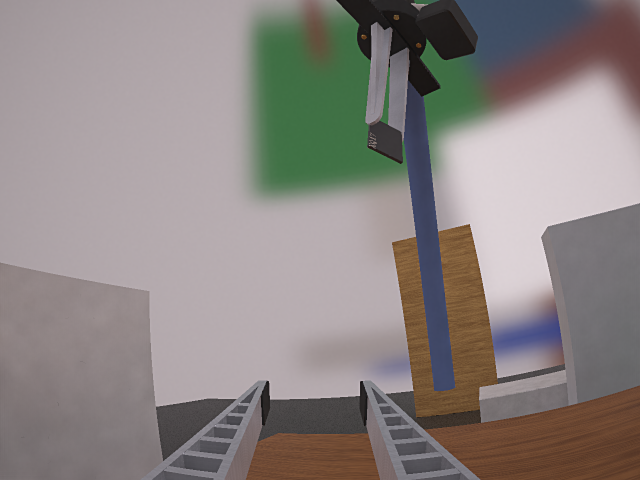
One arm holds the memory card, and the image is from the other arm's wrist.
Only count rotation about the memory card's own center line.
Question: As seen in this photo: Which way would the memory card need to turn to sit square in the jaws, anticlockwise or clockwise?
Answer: clockwise
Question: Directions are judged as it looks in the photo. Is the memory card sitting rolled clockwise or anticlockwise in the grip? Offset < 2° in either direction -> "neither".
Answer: anticlockwise
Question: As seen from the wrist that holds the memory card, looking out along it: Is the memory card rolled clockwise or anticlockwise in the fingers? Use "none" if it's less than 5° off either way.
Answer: clockwise
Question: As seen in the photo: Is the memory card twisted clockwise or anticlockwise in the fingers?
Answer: anticlockwise
